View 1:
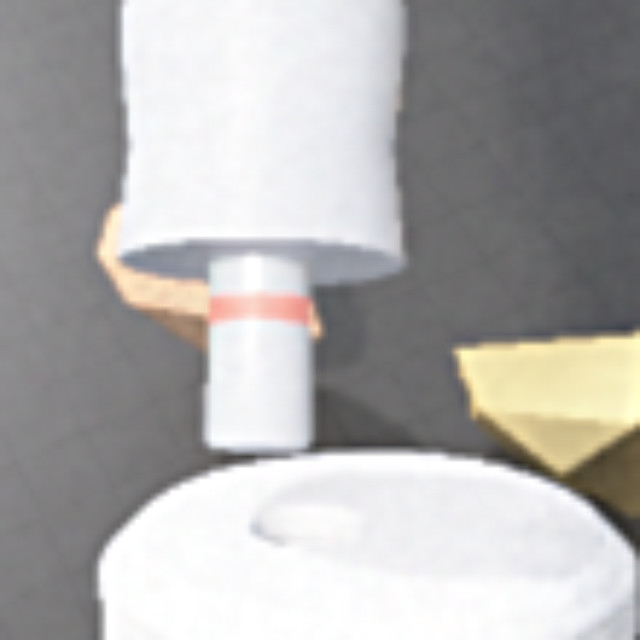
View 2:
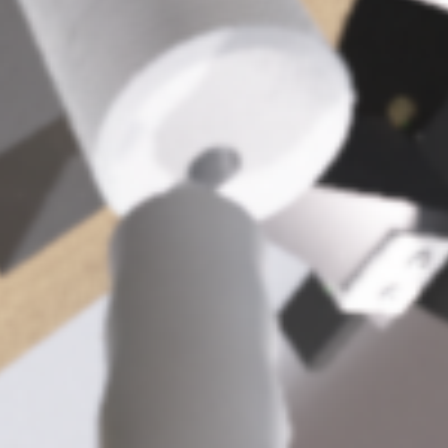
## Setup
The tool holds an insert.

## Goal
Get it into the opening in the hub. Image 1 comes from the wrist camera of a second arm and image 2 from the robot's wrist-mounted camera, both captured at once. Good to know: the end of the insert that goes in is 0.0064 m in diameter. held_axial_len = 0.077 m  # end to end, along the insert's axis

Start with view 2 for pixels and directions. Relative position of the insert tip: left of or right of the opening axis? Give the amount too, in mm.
4.6 mm left
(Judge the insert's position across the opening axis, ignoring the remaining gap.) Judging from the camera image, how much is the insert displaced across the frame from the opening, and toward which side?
4.6 mm toward the left
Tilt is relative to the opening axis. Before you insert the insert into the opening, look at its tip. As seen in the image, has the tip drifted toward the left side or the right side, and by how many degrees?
The right side, 12 degrees
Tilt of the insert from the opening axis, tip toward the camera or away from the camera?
Away
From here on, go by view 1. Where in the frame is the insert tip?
[258, 447]
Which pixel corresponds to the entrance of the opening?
[307, 526]
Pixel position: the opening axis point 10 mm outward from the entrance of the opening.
[305, 367]
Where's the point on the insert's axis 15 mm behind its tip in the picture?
[261, 206]
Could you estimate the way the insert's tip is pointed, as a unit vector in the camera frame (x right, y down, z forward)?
[-0.01, 1.00, -0.07]
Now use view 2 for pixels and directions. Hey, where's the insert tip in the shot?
[186, 201]
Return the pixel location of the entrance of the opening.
[213, 168]
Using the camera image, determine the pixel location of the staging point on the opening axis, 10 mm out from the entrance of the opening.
[243, 225]
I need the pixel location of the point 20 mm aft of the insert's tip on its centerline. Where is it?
[189, 301]
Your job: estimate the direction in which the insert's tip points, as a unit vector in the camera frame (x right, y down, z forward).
[-0.01, -0.50, 0.86]
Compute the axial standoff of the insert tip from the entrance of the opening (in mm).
3.9
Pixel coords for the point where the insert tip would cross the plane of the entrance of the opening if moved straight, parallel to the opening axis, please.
[176, 180]
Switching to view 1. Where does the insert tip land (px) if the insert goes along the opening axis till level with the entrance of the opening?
[259, 506]
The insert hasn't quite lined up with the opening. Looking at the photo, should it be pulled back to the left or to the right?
It should be pulled back to the right.
